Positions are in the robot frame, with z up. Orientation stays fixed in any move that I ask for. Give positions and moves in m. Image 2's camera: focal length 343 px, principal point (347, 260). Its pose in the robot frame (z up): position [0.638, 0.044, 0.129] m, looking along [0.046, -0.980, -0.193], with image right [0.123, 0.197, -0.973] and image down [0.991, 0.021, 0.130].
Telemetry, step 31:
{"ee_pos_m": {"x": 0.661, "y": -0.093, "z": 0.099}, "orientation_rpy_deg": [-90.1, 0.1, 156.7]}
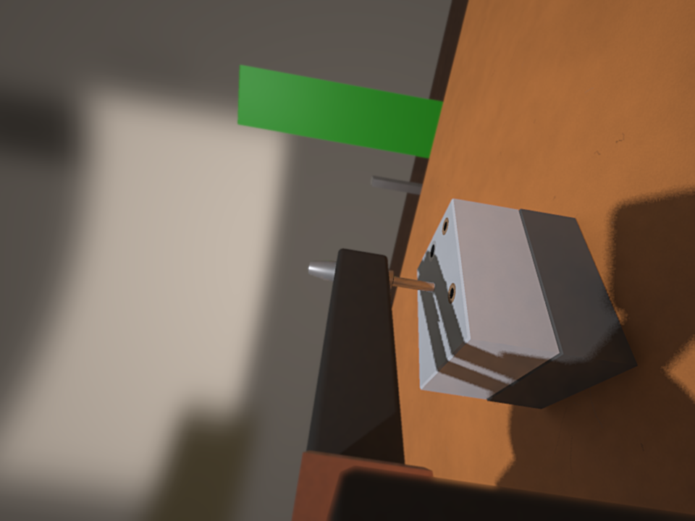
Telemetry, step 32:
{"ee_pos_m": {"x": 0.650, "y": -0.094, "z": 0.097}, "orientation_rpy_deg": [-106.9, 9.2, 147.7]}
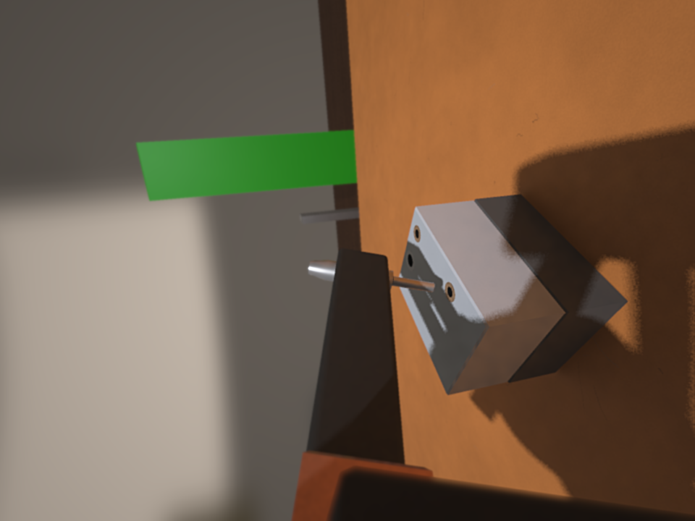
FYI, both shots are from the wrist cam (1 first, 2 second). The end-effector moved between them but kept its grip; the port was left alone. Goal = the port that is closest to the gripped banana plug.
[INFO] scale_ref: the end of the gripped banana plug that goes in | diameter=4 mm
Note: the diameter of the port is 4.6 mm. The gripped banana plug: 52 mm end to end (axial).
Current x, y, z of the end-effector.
{"x": 0.650, "y": -0.094, "z": 0.097}
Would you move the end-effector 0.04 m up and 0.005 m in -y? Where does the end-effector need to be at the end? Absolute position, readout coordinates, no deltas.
{"x": 0.650, "y": -0.099, "z": 0.137}
